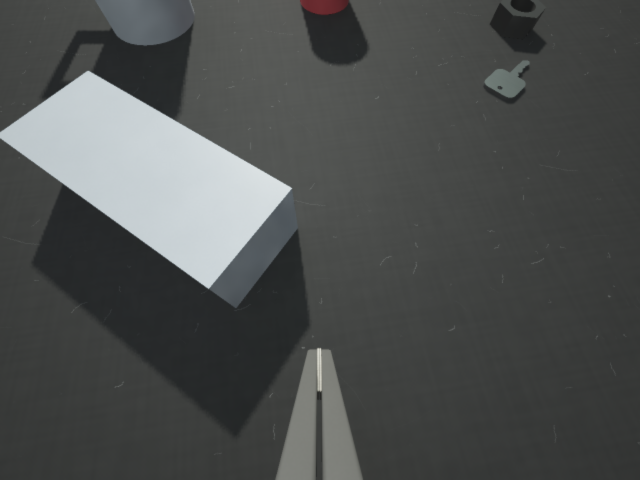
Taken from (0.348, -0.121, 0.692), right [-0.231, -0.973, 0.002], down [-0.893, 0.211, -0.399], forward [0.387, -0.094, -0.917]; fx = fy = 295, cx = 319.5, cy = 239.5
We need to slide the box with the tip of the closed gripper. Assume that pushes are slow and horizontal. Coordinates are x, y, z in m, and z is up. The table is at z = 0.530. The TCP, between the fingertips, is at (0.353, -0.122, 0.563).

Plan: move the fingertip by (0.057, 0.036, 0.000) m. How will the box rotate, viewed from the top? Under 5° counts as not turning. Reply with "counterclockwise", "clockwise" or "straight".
straight

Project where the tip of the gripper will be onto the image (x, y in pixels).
(217, 246)

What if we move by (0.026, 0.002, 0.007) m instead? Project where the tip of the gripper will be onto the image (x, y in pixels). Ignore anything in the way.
(299, 288)

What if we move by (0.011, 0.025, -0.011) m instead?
(258, 341)
